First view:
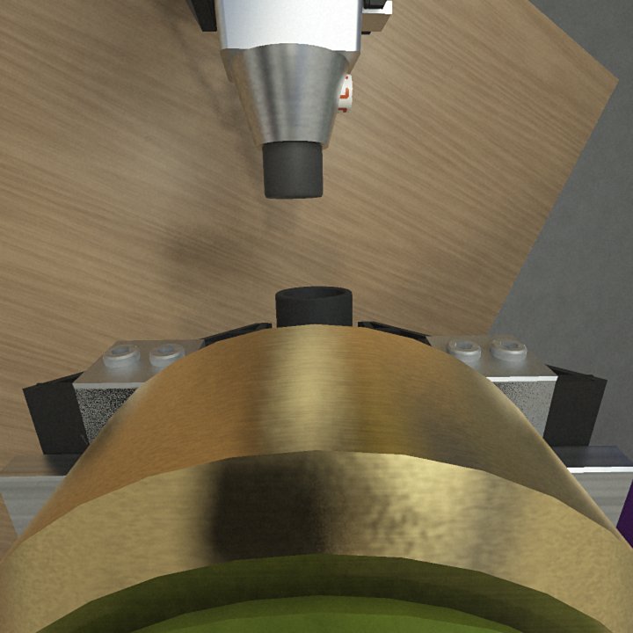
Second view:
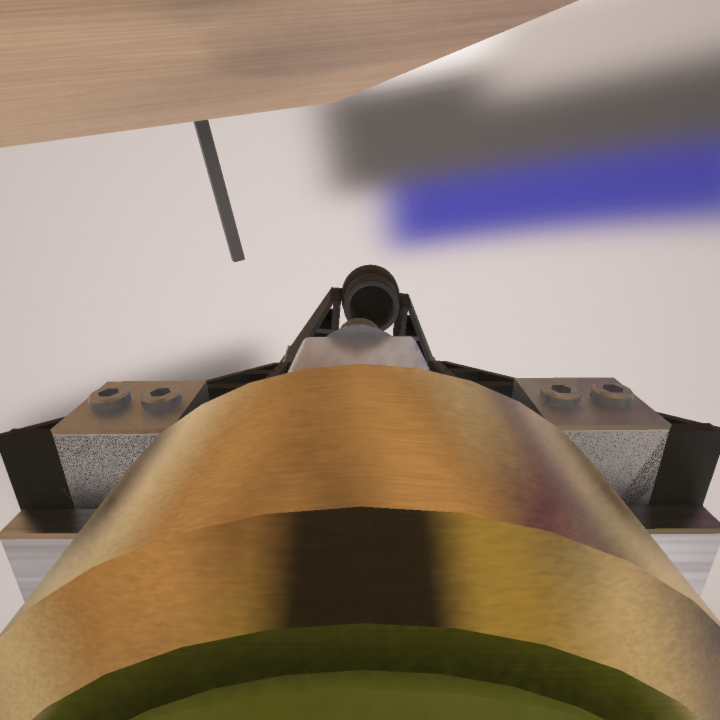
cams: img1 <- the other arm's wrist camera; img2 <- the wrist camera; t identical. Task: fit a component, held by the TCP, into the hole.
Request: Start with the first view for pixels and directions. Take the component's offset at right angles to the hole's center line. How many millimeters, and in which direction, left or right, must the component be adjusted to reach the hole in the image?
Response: 4.7 mm, right
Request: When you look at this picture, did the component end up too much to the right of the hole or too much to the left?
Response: left
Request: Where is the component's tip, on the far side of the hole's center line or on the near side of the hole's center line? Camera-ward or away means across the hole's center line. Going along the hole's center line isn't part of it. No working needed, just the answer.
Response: Near side
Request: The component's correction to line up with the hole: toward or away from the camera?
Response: Away
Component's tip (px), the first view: [294, 197]
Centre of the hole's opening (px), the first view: [313, 292]
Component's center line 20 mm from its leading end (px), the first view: [291, 117]
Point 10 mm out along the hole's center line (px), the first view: [312, 257]
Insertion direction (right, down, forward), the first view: [0.02, 0.97, 0.23]
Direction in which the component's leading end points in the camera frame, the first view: [0.02, 0.97, 0.23]
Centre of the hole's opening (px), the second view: [371, 307]
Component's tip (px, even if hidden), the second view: [359, 338]
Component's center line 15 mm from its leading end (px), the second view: [359, 354]
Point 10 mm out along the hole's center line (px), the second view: [372, 314]
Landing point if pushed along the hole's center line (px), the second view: [359, 316]
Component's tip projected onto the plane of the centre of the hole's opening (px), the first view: [297, 294]
